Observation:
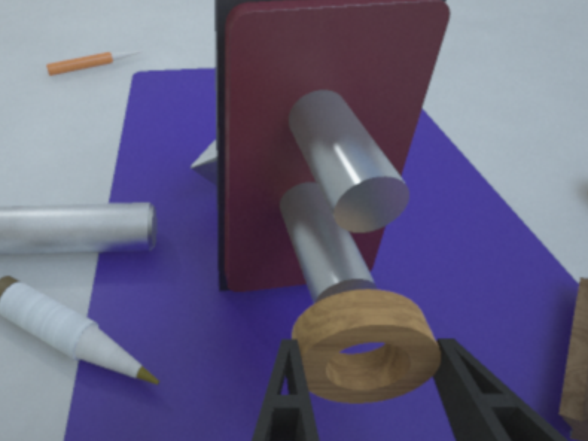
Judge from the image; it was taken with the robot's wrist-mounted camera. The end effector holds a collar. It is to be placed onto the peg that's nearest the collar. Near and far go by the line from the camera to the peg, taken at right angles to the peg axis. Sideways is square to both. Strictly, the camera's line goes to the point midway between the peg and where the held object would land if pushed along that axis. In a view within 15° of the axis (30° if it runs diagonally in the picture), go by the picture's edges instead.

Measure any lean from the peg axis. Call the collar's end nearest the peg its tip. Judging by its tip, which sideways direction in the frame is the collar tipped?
Right

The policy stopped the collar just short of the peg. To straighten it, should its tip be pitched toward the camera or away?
Its tip should be pitched toward the camera.
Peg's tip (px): (346, 298)
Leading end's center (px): (356, 331)
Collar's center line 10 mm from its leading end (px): (367, 365)
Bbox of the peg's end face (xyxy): [314, 278, 377, 317]
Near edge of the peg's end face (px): (339, 281)
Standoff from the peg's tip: 10 mm
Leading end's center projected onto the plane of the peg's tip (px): (343, 300)
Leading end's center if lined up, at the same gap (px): (359, 329)
